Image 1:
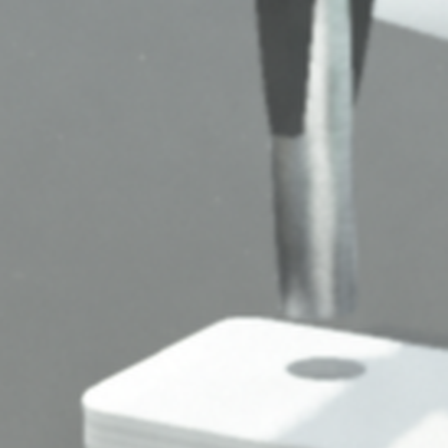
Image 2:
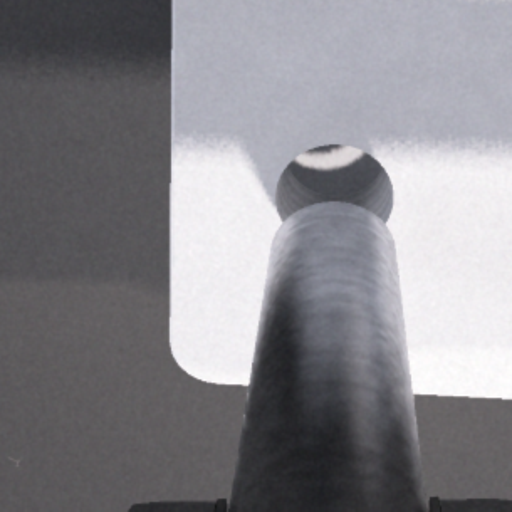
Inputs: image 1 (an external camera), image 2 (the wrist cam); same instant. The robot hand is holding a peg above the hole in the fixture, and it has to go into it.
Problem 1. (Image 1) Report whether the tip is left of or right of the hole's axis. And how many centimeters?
left, 0.15 cm
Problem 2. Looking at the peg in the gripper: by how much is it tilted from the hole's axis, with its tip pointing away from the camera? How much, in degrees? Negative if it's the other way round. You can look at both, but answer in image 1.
-1
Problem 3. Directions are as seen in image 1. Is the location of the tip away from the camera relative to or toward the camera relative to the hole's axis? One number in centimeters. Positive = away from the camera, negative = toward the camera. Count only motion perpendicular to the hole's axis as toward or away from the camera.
+0.07
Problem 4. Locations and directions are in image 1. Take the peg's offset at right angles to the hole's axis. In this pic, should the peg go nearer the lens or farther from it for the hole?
Nearer
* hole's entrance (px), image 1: (324, 368)
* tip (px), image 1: (318, 307)
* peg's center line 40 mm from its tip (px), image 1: (310, 114)
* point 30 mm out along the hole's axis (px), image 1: (326, 229)
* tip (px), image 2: (333, 255)
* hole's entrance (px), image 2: (334, 198)
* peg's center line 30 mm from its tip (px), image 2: (329, 441)
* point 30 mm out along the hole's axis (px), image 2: (332, 325)
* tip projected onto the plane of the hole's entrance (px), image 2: (334, 208)
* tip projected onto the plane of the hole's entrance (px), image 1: (317, 367)
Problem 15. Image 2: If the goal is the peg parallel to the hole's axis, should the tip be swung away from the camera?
yes
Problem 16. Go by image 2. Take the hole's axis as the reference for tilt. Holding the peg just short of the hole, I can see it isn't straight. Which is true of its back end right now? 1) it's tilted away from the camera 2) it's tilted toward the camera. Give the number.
1
